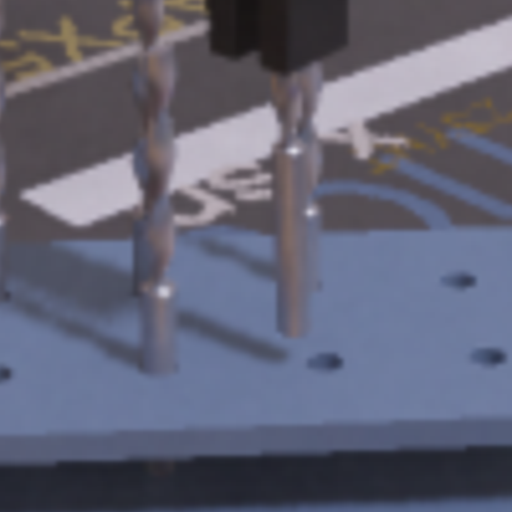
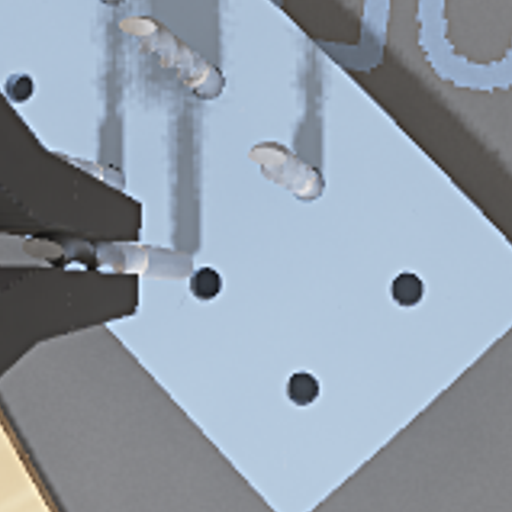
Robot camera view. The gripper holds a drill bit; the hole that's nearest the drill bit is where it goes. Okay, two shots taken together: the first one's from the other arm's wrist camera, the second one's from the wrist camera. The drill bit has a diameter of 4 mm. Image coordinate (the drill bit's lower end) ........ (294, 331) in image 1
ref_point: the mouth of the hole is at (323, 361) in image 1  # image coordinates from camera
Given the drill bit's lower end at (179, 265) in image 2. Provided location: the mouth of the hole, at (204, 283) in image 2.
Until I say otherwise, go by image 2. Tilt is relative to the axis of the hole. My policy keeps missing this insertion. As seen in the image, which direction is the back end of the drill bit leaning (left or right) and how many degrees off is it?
Left, 2 degrees
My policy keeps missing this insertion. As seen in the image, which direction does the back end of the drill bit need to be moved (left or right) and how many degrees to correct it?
Right, 2 degrees
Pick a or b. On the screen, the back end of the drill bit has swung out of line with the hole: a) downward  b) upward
b
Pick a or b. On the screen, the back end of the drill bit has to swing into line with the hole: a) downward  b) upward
a
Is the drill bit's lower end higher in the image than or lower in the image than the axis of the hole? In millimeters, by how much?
Higher, 2 mm
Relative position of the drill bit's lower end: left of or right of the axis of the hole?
Left
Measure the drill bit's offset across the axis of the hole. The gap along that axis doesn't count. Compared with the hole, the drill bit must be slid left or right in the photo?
Right
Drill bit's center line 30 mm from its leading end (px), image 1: (286, 89)
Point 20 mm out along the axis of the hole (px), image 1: (325, 201)
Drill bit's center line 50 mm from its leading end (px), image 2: (50, 250)
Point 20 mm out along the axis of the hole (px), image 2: (173, 286)
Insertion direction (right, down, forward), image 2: [0.31, -0.03, 0.95]
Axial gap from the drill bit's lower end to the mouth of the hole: 4 mm
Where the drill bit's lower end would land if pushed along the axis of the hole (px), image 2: (185, 265)
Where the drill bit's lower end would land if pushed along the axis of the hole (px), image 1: (293, 363)
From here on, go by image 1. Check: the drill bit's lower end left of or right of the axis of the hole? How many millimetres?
Left, 3 mm
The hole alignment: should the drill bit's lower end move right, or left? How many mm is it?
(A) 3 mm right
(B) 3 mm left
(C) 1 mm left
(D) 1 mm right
A
